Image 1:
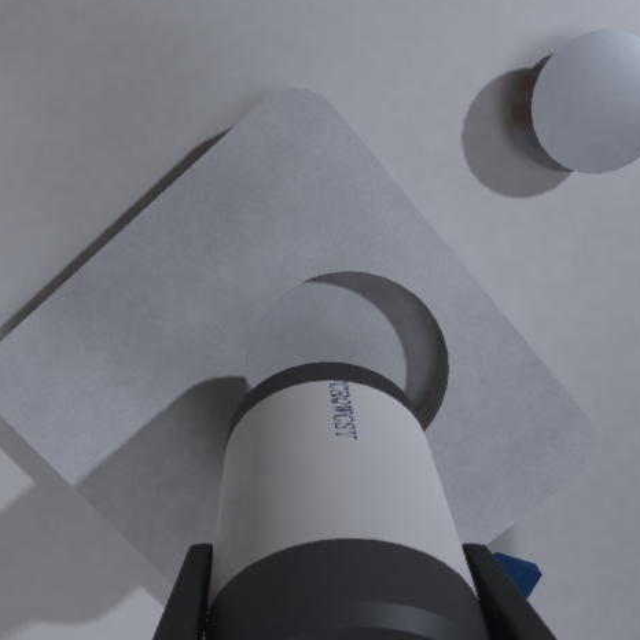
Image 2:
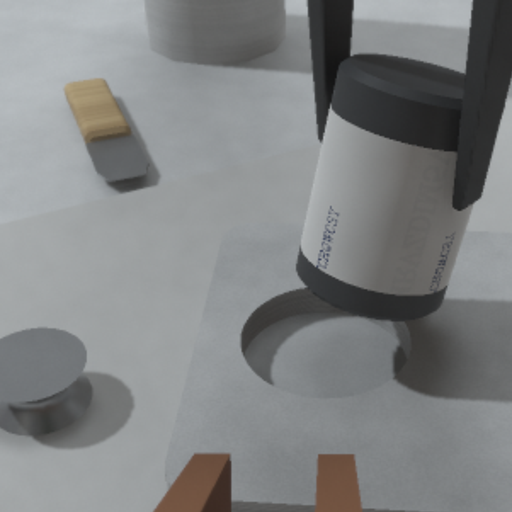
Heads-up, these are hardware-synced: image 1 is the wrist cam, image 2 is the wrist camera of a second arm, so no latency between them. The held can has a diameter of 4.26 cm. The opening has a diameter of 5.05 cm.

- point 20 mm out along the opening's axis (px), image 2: (326, 284)
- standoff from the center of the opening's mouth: 17 mm
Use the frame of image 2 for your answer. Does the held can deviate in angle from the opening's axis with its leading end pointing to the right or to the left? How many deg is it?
left, 11 degrees
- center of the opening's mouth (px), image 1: (346, 372)
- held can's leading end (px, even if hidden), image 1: (323, 438)
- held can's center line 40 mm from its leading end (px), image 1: (339, 594)
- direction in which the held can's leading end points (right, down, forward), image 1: [0.00, -0.46, 0.89]
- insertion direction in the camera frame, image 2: [0.00, 0.74, 0.67]
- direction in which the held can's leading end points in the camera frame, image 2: [-0.20, 0.84, 0.50]
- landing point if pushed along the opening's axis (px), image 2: (365, 333)
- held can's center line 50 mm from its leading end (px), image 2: (414, 113)
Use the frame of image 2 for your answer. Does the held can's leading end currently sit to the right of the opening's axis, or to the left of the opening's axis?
right
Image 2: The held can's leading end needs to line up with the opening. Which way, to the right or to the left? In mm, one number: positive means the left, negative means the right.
12
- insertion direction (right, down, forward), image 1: [0.00, -0.19, 0.98]
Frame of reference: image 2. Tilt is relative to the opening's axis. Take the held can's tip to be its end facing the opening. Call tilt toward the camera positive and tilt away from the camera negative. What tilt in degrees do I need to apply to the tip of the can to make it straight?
-12°
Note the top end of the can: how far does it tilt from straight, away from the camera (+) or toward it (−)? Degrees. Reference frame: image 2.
12°
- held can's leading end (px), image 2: (368, 287)
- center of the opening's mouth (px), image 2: (325, 338)
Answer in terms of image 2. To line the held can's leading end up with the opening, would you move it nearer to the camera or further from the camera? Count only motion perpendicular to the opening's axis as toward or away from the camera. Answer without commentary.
nearer
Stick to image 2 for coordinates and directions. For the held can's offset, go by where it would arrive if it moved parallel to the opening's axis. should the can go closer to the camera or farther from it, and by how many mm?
closer to the camera, 3 mm
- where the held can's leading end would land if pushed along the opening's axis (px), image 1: (319, 410)
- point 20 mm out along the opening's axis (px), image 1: (356, 399)
